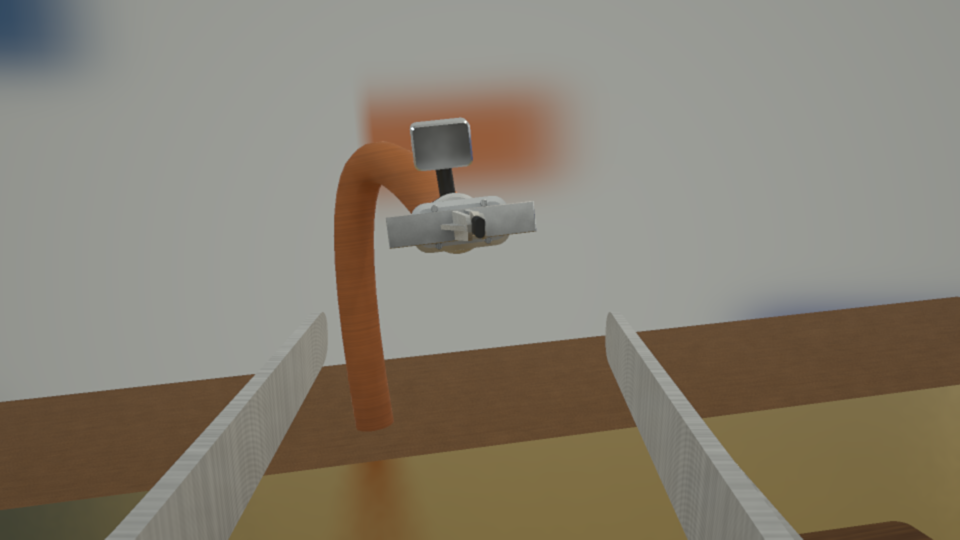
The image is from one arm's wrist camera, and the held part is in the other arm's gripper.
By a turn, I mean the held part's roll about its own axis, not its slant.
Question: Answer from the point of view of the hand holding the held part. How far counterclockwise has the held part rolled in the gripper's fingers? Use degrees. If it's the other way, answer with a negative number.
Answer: 7
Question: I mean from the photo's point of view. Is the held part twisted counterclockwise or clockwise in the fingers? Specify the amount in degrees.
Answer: Clockwise, 7°
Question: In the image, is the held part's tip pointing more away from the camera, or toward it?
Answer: Toward
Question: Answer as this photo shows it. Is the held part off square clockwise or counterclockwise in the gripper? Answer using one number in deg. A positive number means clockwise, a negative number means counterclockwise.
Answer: 7
